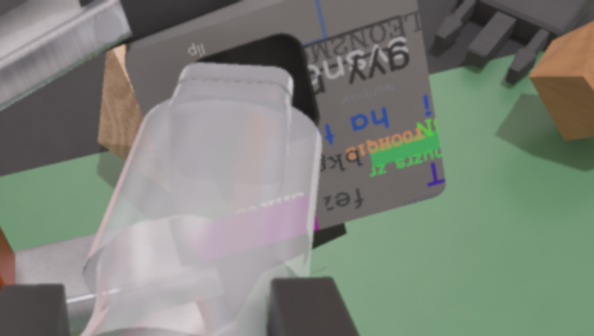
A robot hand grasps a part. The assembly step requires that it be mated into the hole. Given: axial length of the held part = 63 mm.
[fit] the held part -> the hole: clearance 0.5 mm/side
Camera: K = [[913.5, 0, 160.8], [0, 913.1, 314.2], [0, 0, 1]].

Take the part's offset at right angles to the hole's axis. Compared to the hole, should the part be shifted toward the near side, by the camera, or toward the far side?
Toward the far side, 1.9 mm.
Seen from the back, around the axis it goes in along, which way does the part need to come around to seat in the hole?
Counterclockwise
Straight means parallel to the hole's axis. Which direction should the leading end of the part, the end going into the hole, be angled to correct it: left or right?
left
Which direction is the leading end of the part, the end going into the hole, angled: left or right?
right
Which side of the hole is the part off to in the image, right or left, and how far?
Left, 3.4 mm
